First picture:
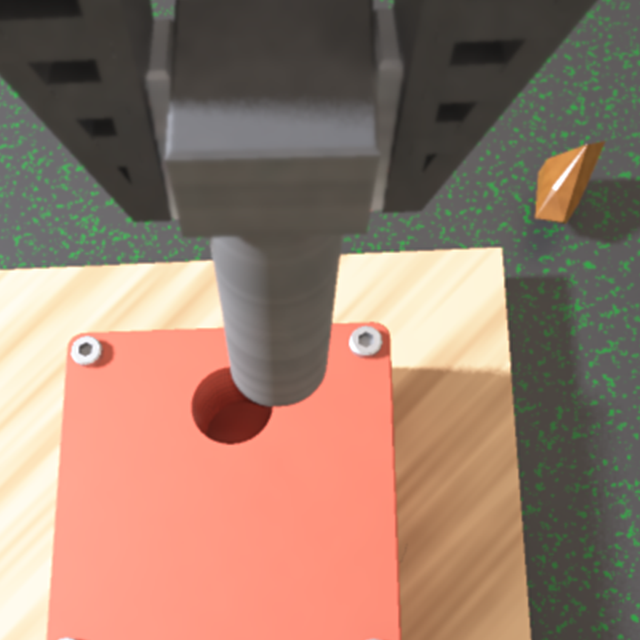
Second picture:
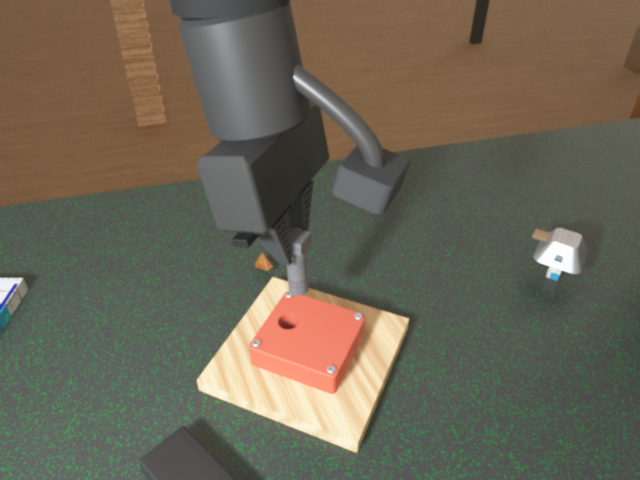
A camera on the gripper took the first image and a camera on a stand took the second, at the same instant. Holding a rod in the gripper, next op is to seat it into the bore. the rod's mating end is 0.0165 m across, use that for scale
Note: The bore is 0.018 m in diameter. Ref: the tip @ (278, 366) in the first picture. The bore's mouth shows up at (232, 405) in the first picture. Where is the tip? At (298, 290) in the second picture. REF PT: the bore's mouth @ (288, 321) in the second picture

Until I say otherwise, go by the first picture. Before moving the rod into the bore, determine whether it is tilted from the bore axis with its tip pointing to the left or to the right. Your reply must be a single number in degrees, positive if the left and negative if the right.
3
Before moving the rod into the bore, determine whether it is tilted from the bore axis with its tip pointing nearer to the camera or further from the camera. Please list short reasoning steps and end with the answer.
Tip at (278, 366)
50 mm back along its center line: (273, 115)
If it were straight, that would be at (250, 141)
The difference has a component of 20.8 px further from the camera
At about 8.62 px/mm, that's 20.8 / 8.62 = 2.4 mm
Its upper end leans asin(2.4 / 50) = 3° that way, so its tip points nearer to the camera
=> Nearer
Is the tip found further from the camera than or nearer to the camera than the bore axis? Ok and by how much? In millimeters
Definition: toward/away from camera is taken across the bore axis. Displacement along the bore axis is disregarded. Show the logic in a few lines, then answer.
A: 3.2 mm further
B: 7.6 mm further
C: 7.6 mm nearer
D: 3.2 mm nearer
The first picture: tip at (278, 366), bore at (232, 405)
The second picture: tip at (298, 290), bore at (288, 321)
Let g be the gap along the axis, d the offset away from the first picture's camera, and s the offset to the right in the first picture
s ≈ 10.3 mm
In the first picture it looks 3.8 mm out along the axis: 0.4 g + 0.91 d - 0.08 s = 3.8
In the second picture it looks 25.4 mm out along the axis: 0.68 g + 0.2 d + 0.71 s = 25.4
Solving: g = 28.8 mm, d = -7.6 mm
=> C
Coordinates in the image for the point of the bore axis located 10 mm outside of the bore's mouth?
(225, 385)
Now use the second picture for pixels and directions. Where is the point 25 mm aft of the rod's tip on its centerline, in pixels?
(297, 266)
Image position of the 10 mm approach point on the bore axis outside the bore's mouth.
(287, 313)
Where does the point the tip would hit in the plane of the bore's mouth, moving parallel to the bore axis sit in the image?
(299, 314)
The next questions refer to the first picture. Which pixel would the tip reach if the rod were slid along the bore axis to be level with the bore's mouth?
(286, 426)
